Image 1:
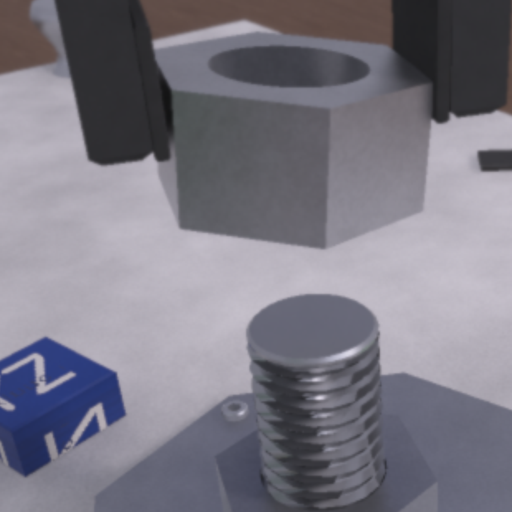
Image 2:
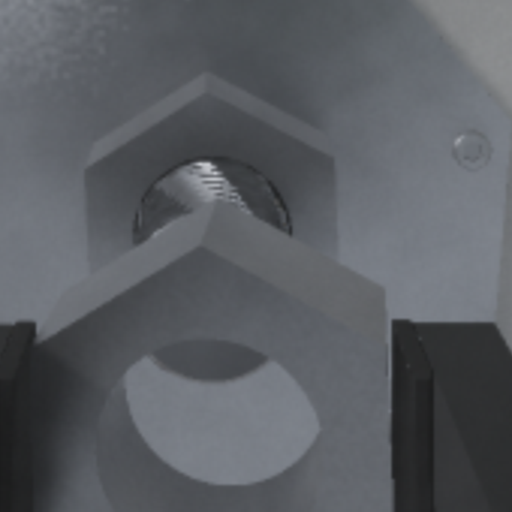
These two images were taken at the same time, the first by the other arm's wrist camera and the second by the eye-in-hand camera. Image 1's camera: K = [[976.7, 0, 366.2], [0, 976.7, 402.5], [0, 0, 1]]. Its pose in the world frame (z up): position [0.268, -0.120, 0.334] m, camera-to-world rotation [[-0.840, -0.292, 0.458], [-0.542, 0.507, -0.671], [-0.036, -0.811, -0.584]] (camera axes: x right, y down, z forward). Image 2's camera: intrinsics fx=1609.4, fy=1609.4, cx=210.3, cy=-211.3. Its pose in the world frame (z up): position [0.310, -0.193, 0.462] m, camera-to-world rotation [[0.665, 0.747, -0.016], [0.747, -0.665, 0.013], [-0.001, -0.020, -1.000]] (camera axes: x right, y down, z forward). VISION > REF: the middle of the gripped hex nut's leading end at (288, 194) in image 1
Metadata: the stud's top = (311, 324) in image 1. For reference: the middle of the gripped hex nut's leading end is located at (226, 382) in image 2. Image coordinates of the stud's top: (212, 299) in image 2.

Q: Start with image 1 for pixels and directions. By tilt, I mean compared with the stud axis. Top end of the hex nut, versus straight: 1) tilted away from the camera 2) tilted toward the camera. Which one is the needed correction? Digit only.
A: 2
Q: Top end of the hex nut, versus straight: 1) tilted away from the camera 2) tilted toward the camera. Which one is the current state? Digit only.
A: 1
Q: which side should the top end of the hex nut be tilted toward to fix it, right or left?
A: left
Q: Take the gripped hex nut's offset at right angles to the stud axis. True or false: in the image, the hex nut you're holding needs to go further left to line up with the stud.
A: False
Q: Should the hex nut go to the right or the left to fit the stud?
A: It should go to the right.
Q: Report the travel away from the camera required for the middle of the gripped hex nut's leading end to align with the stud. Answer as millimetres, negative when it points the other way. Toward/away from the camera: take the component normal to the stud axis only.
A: -3
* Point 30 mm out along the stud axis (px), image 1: (298, 159)
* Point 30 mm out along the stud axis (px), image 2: (212, 376)
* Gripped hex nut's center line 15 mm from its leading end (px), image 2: (214, 433)
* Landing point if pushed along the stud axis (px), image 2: (225, 322)
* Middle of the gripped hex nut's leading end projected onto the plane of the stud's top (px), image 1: (298, 317)
